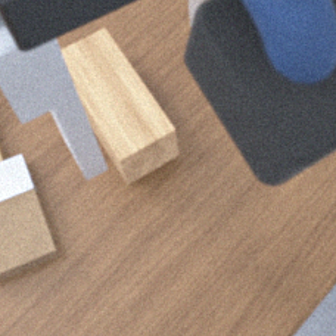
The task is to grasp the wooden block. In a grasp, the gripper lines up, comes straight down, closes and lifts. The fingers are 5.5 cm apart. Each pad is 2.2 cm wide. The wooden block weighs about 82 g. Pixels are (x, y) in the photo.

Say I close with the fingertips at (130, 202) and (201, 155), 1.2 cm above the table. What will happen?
The fingers miss it, and close on air.
